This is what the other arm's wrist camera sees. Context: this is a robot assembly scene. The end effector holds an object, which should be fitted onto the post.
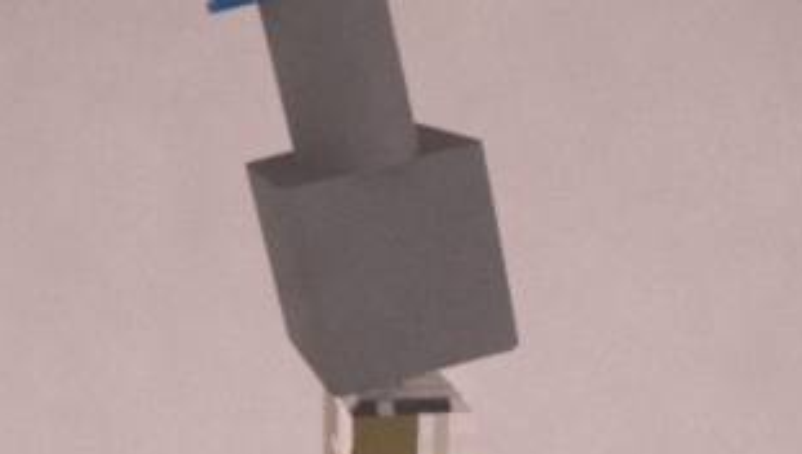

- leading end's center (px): [396, 342]
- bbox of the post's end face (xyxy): [334, 358, 464, 403]
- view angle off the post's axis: 74°
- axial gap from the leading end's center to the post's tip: 4.5 mm
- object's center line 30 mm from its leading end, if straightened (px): [398, 38]
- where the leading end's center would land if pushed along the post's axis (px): [396, 385]
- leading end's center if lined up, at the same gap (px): [396, 336]
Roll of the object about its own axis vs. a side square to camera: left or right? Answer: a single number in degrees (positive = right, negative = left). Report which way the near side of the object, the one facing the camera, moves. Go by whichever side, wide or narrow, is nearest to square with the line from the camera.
+12
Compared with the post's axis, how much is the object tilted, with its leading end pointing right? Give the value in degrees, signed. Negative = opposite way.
+12
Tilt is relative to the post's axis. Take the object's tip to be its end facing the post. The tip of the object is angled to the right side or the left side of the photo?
It is angled to the right side.
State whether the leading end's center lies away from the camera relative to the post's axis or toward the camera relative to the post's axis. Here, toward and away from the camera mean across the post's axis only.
toward
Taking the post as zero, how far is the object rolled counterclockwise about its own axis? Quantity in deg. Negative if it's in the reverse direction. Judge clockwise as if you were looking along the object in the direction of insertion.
+3
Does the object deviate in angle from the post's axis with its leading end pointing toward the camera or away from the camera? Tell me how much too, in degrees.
away, 3°
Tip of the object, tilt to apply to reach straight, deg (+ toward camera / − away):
3°
